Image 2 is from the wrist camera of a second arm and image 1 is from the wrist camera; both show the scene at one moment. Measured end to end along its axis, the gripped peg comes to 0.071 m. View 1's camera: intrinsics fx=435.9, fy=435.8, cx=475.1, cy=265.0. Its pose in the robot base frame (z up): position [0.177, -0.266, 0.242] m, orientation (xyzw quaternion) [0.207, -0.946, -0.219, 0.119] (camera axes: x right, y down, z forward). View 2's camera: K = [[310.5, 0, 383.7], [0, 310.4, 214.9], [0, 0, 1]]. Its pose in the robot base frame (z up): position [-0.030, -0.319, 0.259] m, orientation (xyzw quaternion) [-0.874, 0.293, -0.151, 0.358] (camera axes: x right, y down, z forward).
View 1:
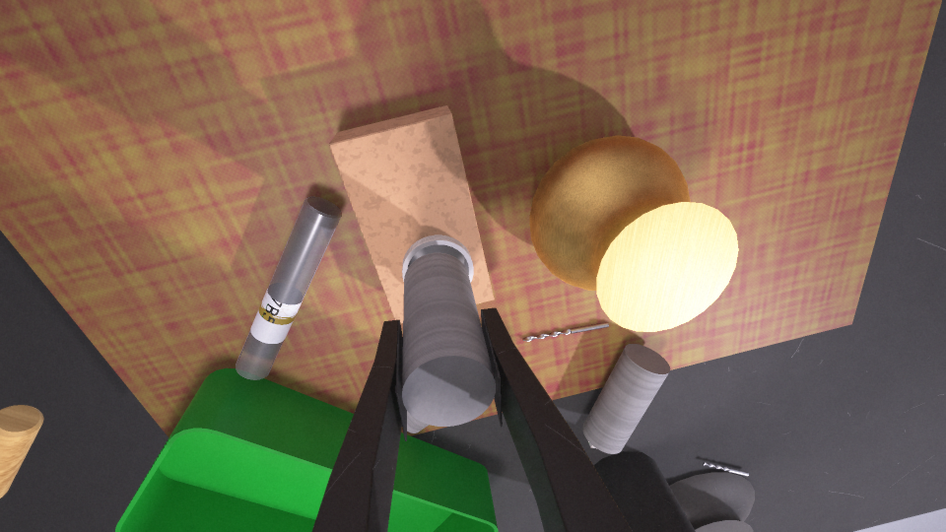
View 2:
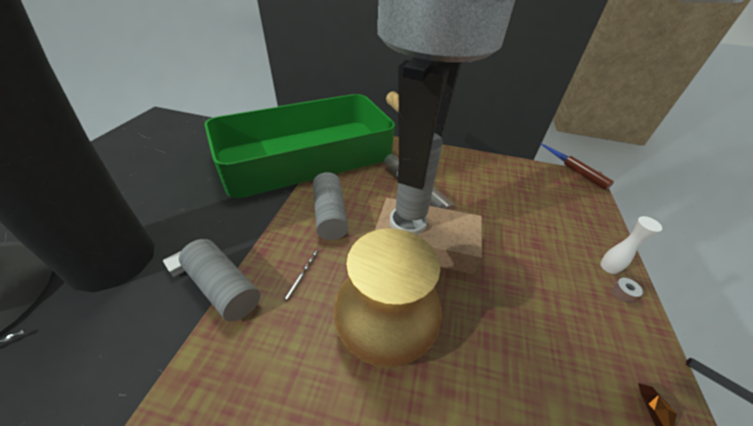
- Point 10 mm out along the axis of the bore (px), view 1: [439, 283]
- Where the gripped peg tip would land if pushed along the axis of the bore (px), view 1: [435, 270]
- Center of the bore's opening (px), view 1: [438, 272]
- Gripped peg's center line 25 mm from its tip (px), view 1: [440, 311]
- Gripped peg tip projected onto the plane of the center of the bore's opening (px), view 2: [410, 217]
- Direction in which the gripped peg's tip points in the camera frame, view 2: [-0.05, 0.71, 0.70]
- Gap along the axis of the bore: 11.0 mm
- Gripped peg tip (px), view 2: [411, 208]
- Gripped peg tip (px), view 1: [436, 281]
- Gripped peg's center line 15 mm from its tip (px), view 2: [413, 196]
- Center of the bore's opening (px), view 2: [408, 217]

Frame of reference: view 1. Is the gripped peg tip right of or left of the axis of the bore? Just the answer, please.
Left

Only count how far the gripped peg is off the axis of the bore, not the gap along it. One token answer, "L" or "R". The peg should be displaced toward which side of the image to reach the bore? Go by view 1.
R

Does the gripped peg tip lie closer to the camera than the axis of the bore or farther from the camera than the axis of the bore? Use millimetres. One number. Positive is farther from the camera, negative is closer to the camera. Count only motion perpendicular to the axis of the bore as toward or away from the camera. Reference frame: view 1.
-1.4

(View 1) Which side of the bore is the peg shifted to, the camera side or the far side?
The camera side, 1.4 mm.

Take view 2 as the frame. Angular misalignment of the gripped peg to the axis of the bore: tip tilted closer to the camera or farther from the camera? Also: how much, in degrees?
0.0°
